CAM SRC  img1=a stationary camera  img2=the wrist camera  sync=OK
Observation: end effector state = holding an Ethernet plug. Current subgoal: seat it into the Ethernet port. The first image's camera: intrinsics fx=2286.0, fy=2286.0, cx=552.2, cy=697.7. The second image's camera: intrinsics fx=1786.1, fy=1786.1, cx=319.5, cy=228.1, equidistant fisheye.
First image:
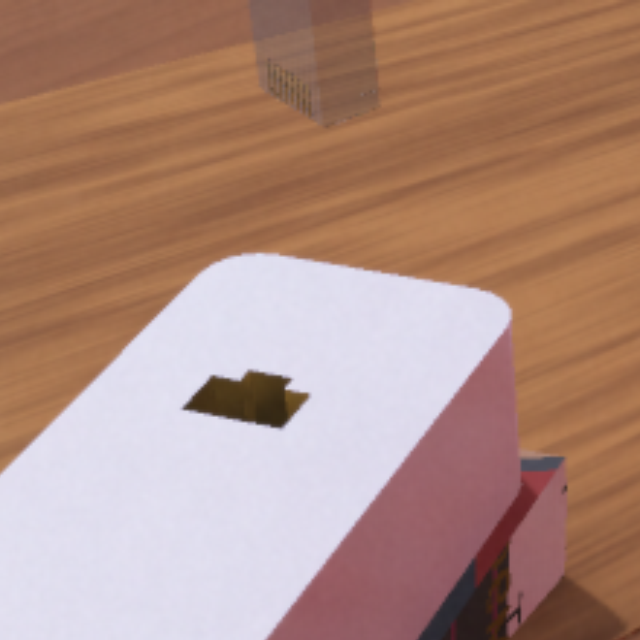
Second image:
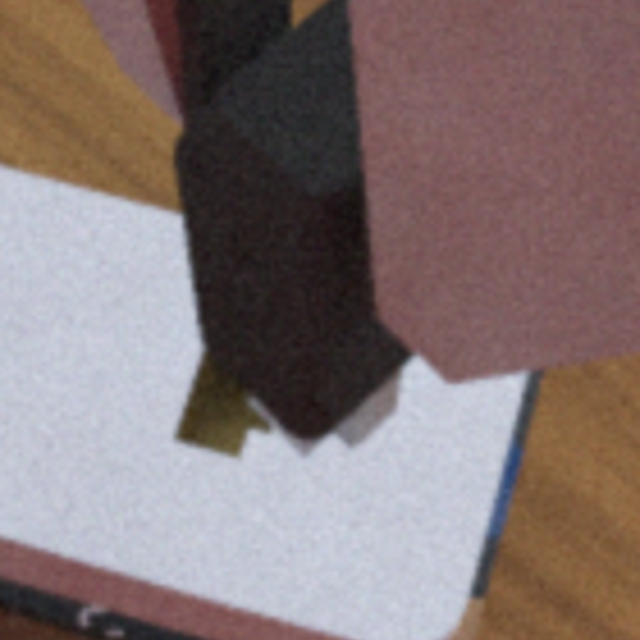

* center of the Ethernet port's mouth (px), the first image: (246, 401)
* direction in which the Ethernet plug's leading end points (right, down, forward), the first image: [0.04, 0.76, 0.65]
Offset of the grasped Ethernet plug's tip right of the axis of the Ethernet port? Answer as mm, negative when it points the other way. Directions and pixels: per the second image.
9
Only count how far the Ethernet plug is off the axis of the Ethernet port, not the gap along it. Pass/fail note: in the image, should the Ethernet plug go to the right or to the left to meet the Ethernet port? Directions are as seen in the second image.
To the left
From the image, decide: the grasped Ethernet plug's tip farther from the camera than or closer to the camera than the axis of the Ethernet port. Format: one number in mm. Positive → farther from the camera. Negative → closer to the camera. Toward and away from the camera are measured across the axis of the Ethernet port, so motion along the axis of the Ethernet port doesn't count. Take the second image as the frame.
-10
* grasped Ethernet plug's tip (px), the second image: (327, 386)
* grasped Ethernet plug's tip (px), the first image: (319, 99)
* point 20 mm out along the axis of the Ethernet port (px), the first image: (220, 231)
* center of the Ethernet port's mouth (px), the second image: (224, 395)
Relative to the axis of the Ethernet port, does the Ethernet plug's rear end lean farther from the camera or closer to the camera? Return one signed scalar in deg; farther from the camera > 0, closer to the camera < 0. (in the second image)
0.0
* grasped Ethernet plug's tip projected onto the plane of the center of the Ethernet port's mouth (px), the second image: (323, 484)
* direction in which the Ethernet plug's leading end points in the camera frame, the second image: [-0.01, 0.41, 0.91]
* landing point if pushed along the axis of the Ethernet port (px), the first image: (348, 352)
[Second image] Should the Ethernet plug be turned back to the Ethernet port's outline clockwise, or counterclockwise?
counterclockwise
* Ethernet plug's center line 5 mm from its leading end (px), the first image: (314, 51)
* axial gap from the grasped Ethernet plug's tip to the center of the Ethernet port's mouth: 29 mm
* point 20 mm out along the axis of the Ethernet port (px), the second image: (214, 322)
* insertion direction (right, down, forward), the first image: [0.04, 0.76, 0.65]
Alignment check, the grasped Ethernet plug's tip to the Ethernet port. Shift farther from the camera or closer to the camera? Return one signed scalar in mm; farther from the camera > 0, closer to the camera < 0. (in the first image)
-7
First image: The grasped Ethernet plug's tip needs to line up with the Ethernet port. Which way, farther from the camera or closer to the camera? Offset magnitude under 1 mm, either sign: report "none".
closer
